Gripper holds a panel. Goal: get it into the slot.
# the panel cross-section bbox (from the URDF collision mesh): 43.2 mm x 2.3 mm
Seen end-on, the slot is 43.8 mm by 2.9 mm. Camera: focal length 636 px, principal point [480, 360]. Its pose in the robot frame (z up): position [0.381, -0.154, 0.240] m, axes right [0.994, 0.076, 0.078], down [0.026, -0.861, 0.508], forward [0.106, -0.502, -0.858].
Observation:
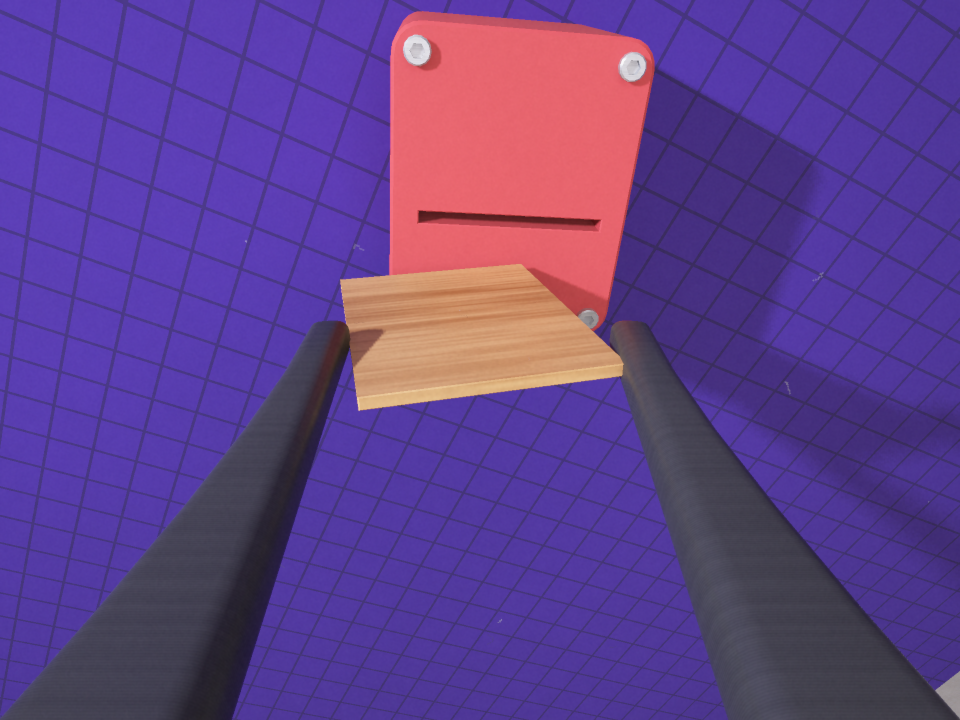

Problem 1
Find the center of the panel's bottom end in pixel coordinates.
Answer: [433, 276]

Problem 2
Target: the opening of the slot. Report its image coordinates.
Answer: [510, 221]

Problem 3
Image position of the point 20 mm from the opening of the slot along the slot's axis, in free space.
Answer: [522, 252]

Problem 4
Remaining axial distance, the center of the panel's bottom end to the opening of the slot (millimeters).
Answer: 5.8 mm

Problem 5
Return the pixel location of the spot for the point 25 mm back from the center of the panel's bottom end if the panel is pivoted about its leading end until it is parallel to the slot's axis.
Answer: [435, 324]

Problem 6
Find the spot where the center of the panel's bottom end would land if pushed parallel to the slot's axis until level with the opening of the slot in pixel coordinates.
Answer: [432, 266]

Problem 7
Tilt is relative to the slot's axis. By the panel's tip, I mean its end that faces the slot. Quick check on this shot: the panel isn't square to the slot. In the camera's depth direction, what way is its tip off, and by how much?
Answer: Away from the camera, 4°

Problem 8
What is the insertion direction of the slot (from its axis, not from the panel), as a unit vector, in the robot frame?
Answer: [0.00, 0.00, -1.00]

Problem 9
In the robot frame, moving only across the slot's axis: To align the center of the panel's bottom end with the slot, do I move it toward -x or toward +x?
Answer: +x

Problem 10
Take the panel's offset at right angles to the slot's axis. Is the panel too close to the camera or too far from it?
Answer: Too far

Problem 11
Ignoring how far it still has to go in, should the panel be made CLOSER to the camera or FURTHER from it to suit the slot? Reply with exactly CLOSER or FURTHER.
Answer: CLOSER

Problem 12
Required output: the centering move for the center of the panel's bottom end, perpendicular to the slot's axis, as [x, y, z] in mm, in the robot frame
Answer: [18.1, 12.3, 0.0]

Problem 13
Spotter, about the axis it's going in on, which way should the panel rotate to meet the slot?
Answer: Clockwise

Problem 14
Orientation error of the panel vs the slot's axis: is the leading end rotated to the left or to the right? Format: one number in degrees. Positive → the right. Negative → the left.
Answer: -10

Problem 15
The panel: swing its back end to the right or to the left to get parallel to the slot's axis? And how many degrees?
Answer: 10° left

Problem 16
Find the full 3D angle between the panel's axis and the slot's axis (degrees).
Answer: 11

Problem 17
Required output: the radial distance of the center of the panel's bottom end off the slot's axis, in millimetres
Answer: 21.8
